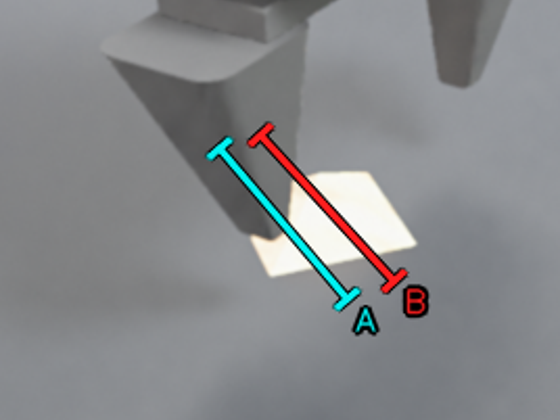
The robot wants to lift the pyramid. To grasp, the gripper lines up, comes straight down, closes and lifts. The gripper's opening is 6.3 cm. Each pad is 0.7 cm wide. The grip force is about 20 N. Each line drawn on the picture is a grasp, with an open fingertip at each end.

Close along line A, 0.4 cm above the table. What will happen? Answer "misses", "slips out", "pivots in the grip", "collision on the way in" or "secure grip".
slips out
